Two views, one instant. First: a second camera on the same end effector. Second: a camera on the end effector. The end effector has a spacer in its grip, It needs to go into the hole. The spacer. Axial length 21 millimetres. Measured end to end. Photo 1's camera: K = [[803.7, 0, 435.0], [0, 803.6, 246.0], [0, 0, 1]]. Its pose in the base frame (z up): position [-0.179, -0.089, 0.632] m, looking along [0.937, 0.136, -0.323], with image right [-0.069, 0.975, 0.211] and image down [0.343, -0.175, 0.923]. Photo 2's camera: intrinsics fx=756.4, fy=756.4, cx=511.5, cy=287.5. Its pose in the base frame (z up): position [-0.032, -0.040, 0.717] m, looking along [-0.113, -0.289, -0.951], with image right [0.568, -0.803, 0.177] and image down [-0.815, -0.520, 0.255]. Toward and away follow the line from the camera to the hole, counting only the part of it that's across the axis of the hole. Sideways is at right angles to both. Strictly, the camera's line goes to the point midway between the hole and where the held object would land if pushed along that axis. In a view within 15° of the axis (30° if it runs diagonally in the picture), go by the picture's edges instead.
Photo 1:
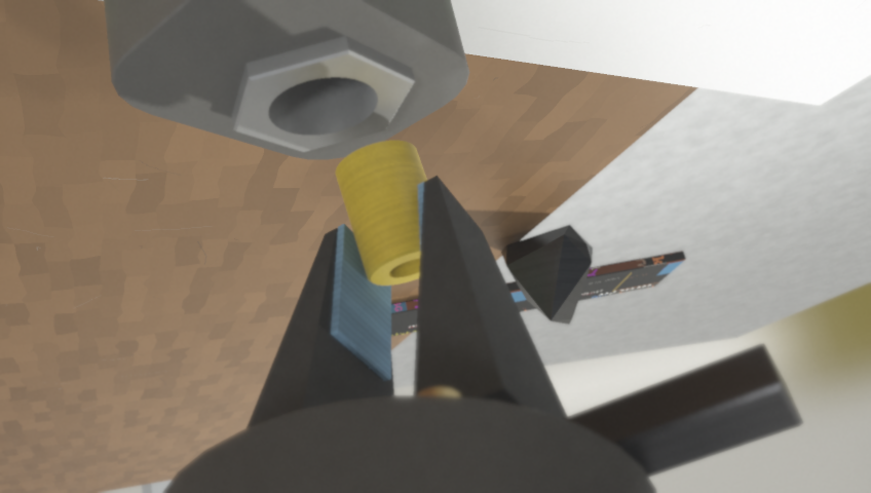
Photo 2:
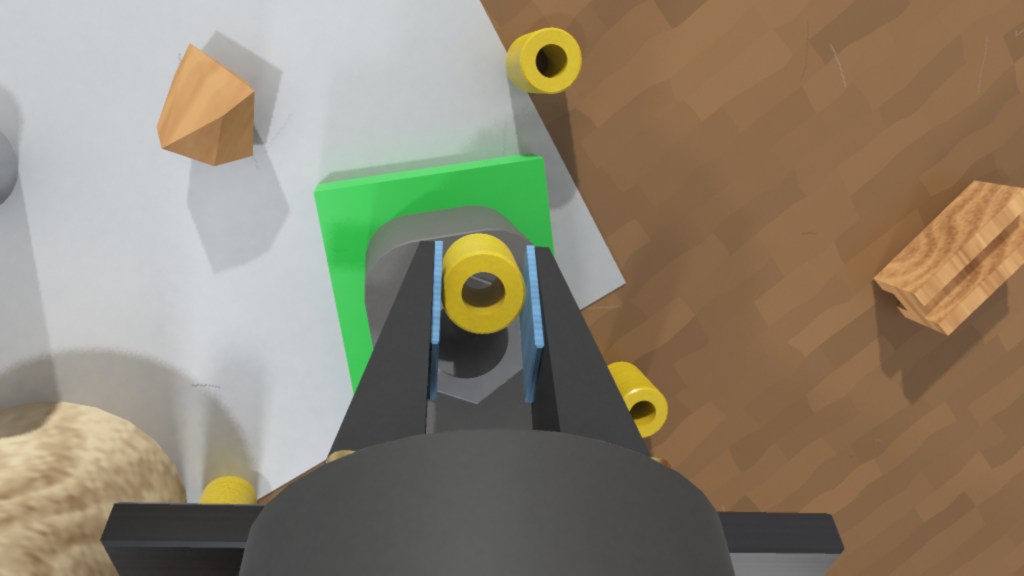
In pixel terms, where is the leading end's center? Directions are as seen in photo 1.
(376, 163)

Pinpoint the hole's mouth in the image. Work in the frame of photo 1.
(323, 107)

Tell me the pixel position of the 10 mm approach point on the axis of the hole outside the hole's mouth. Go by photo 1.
(334, 163)

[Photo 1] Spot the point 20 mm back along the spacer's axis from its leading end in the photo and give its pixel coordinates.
(410, 265)

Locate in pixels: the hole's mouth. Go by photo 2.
(467, 339)

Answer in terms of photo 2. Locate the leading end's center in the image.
(478, 270)

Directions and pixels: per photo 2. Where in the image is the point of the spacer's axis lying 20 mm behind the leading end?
(483, 292)

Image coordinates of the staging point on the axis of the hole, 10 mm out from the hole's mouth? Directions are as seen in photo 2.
(473, 355)

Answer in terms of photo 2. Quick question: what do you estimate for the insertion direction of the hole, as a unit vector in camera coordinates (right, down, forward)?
[-0.18, -0.26, 0.95]

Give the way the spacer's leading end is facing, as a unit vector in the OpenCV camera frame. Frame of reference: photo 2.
[-0.08, -0.22, 0.97]

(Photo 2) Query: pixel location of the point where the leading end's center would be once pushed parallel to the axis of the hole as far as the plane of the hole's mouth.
(475, 265)

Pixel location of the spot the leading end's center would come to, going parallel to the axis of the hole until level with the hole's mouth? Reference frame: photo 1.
(371, 141)

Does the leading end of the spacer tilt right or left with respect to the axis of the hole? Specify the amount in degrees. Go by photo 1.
left, 5.7°

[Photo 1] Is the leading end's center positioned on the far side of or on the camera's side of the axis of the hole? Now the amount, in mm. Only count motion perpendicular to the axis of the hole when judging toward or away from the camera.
far side, 15 mm

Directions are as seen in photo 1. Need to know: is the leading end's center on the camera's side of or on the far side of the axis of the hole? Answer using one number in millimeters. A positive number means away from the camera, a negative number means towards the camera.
15

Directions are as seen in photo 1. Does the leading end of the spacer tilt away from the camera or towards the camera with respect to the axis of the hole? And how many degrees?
away, 1.0°
